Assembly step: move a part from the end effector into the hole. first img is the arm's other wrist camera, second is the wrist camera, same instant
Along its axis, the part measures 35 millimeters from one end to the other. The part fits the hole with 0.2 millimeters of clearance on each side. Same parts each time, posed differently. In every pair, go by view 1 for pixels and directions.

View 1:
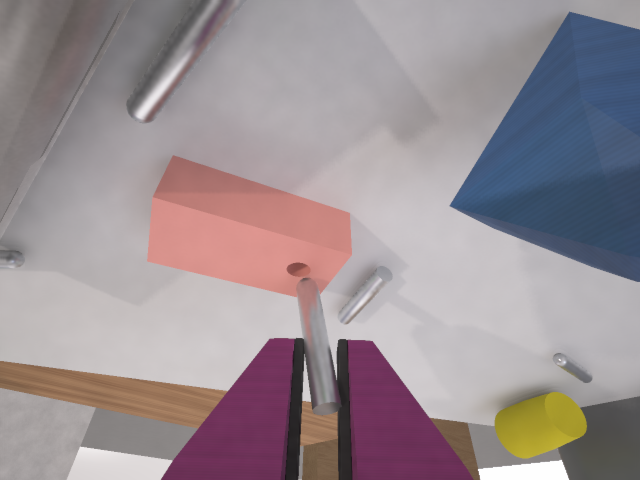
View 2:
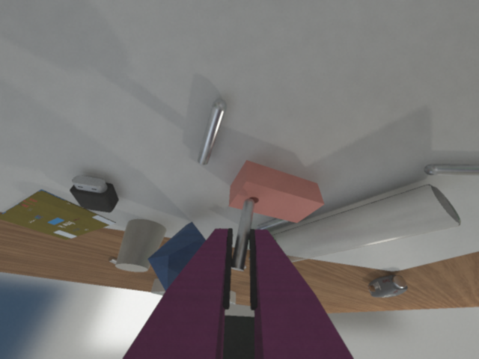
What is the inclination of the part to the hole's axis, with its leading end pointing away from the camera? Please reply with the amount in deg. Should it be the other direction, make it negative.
7

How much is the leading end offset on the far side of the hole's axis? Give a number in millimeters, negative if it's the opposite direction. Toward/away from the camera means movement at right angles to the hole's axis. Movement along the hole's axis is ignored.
2.9

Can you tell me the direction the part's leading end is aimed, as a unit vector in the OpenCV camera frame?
[-0.15, -0.67, 0.73]

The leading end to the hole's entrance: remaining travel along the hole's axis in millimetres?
1.3 mm

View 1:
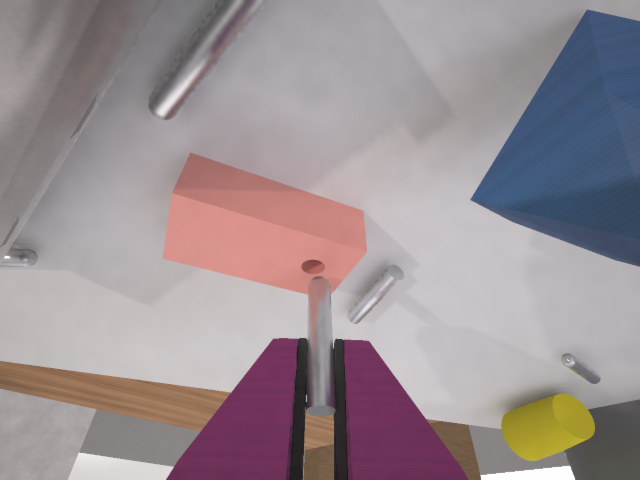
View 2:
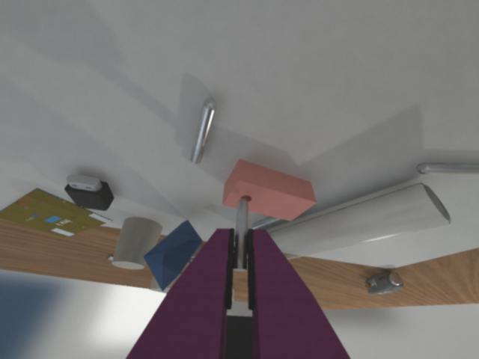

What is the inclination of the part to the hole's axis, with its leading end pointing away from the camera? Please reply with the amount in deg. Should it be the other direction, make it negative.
4

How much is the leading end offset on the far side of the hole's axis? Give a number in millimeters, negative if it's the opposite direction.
2.6

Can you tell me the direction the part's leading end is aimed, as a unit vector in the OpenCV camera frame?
[-0.01, -0.70, 0.71]

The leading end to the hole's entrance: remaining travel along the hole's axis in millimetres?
2.0 mm

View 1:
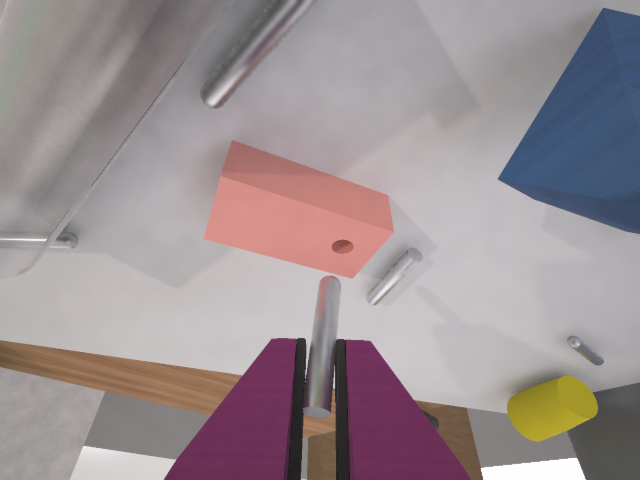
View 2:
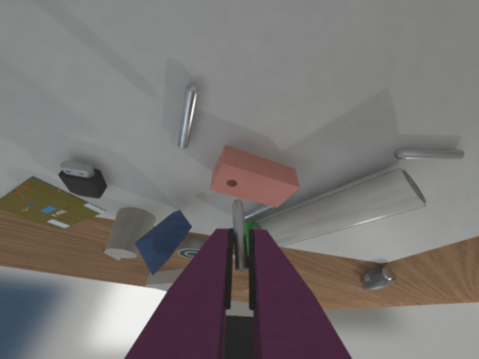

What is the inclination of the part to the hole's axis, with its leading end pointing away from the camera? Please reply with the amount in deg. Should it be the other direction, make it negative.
3

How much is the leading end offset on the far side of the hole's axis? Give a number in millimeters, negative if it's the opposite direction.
-0.6

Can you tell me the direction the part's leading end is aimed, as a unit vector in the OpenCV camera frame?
[0.11, -0.72, 0.68]

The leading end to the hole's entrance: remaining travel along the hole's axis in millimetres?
11.3 mm
